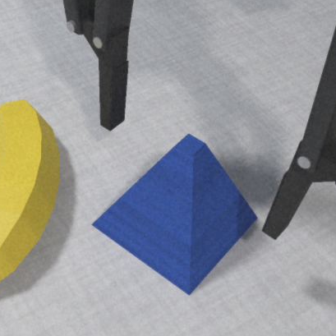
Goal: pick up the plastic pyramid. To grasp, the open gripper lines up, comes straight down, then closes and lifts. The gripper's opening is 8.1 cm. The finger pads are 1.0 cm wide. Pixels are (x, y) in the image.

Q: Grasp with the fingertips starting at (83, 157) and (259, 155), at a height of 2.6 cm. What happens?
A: It slips out of the fingers as they lift.
